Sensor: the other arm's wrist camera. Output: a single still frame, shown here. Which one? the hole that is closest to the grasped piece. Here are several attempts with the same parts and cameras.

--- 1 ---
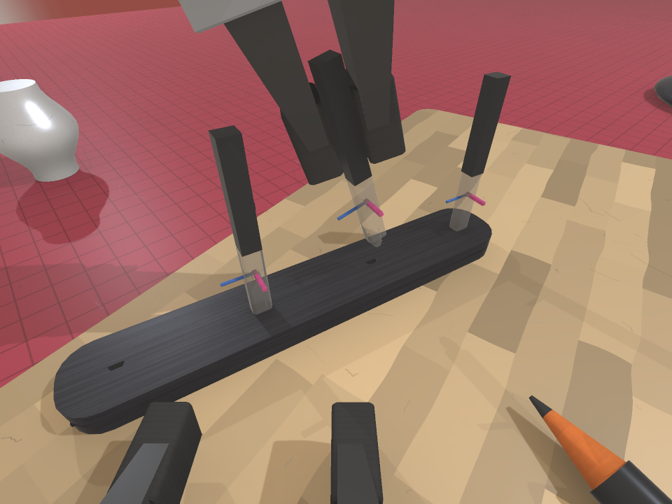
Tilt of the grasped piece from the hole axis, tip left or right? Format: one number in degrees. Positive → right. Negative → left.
+14

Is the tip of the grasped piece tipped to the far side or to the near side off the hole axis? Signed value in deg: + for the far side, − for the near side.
+10

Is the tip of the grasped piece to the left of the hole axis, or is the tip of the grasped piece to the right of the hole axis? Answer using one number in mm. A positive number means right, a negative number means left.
+2.0
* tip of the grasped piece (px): (378, 245)
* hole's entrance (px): (371, 261)

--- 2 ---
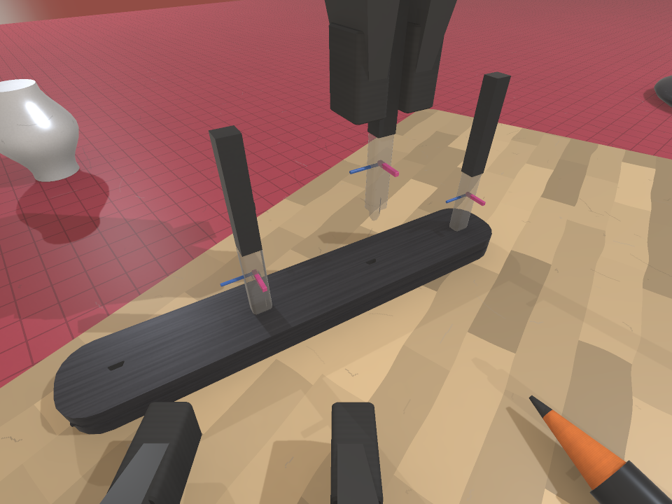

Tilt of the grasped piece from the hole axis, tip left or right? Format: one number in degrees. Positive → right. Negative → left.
0

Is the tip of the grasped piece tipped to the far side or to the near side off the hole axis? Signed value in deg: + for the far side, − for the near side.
0

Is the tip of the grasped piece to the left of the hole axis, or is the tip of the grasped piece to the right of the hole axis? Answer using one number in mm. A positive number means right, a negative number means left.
0.0
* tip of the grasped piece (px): (374, 219)
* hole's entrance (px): (371, 261)

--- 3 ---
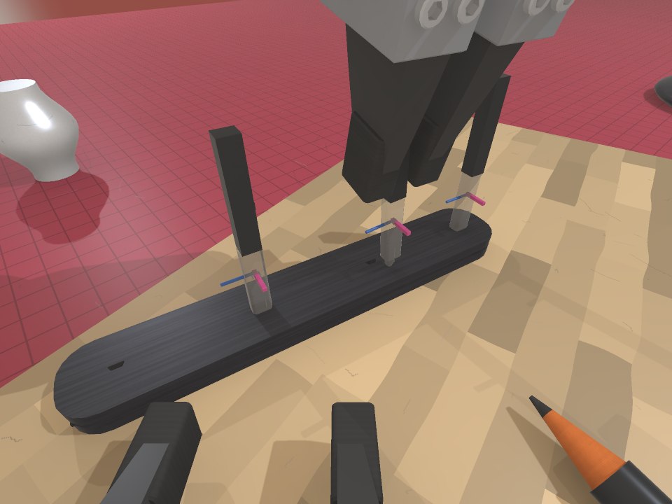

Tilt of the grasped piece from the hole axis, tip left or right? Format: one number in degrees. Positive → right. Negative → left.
+3

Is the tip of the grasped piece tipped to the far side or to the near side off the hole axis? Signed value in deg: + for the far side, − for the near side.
+3

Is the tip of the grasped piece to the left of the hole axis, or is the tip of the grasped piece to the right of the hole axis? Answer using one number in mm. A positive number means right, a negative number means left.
+7.0
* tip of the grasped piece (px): (389, 265)
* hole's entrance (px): (371, 261)

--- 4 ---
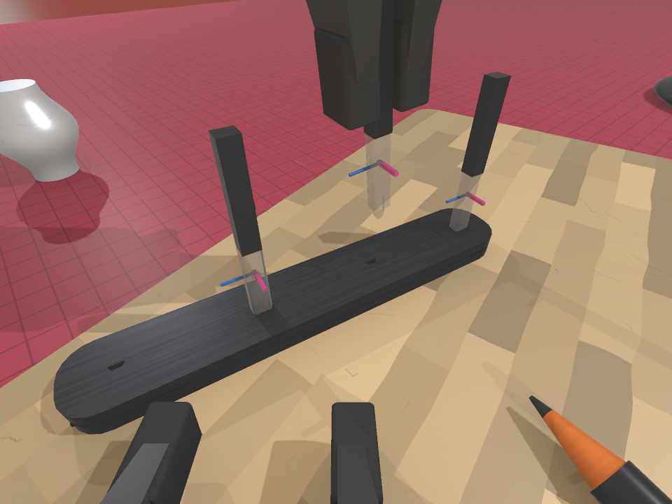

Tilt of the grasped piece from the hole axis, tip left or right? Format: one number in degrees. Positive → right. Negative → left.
+5

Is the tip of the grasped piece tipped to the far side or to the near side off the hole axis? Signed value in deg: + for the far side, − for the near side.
+4

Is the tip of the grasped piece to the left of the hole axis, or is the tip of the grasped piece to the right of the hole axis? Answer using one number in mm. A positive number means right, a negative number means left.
+1.5
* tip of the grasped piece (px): (379, 217)
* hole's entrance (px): (371, 261)

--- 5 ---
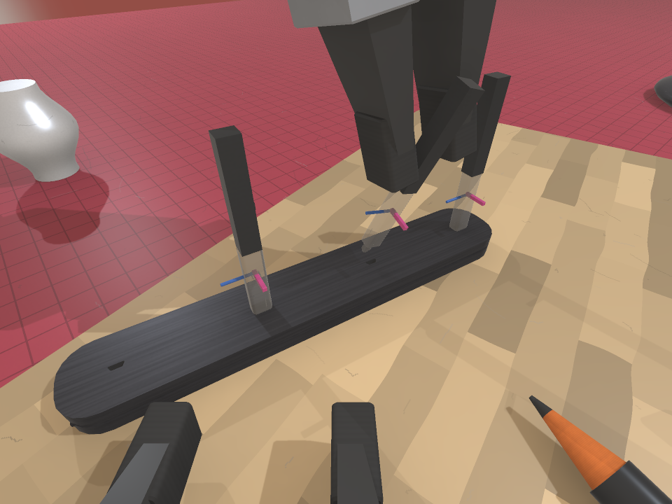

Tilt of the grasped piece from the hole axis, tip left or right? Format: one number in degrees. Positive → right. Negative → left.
-22

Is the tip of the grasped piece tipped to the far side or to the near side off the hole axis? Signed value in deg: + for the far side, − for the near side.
+3

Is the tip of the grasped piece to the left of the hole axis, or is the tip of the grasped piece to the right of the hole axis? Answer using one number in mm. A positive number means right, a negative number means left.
-2.9
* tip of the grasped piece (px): (364, 251)
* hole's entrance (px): (371, 261)

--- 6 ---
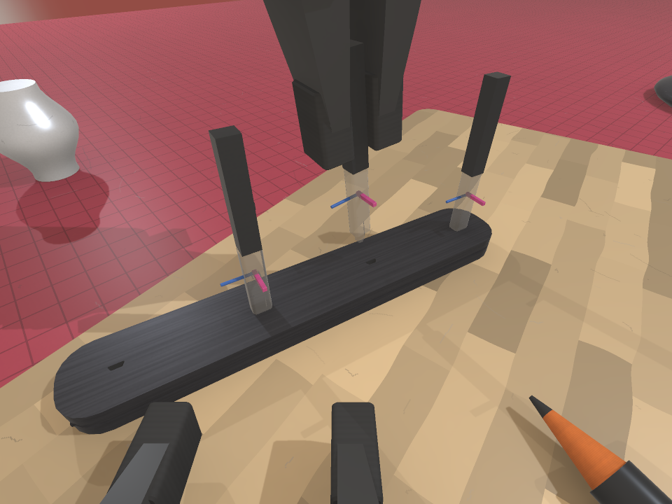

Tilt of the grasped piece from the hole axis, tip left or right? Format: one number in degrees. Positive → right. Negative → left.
+5

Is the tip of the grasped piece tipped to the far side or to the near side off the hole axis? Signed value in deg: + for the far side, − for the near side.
+4

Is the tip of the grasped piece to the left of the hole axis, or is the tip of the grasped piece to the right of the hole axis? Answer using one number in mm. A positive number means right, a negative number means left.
-4.5
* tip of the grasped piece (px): (360, 241)
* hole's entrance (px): (371, 261)

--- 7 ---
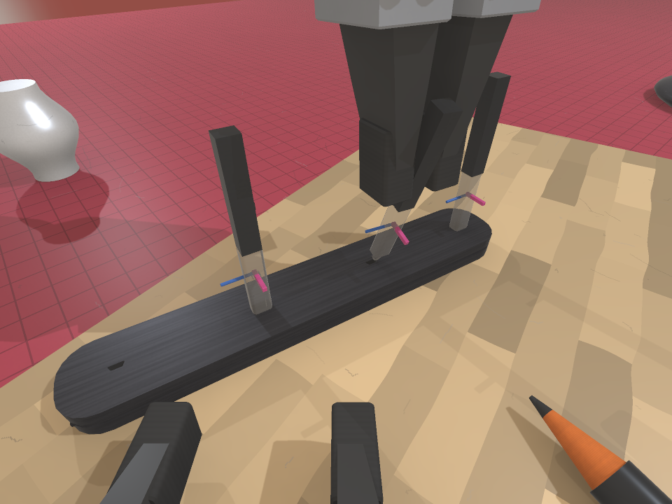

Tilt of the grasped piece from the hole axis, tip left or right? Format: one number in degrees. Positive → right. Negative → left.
-12

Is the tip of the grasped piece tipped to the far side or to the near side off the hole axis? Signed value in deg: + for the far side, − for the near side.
+12

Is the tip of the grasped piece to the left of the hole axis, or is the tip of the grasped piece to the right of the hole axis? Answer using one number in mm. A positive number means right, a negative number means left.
+1.6
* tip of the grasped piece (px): (375, 259)
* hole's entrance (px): (371, 261)

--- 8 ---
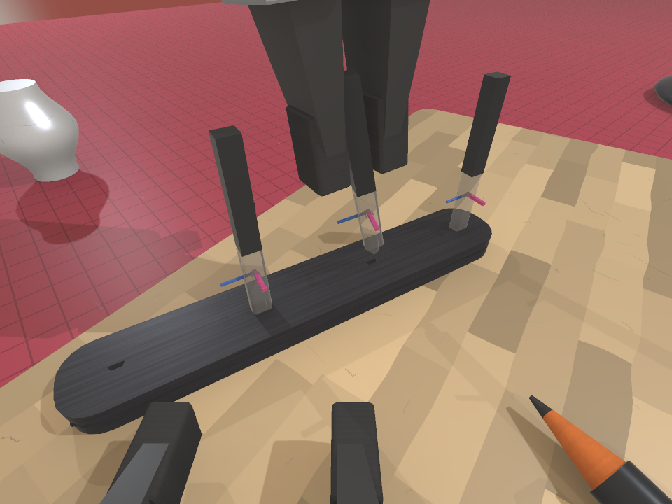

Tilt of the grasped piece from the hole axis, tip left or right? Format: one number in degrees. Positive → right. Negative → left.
+9

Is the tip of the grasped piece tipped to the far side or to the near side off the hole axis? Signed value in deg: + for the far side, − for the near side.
+11

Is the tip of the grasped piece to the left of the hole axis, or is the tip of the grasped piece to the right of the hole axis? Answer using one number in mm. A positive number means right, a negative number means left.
+1.0
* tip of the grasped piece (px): (374, 253)
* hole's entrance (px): (371, 261)
